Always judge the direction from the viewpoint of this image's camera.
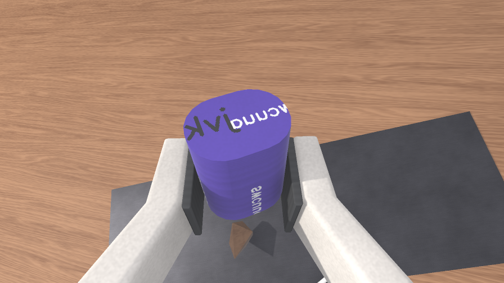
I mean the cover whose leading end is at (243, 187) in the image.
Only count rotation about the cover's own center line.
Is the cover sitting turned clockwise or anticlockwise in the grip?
anticlockwise
